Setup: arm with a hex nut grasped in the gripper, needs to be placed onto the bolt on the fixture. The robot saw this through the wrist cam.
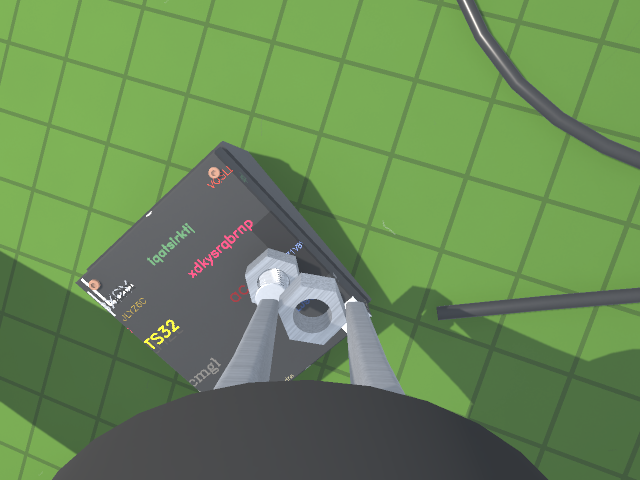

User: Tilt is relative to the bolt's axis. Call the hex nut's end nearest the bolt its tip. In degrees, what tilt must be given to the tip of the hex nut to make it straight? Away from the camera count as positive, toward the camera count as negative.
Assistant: +4°
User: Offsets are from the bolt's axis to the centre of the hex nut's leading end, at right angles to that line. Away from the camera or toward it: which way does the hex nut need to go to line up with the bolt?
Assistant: away
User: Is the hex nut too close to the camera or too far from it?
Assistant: Too close
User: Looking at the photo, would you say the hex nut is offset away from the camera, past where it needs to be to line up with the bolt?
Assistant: No
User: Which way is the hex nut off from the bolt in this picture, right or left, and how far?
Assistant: Right, 13.8 mm
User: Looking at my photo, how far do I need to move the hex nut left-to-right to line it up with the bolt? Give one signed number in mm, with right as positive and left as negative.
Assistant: -13.8 mm
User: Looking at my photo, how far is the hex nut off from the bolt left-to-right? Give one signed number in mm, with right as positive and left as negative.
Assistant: +13.8 mm
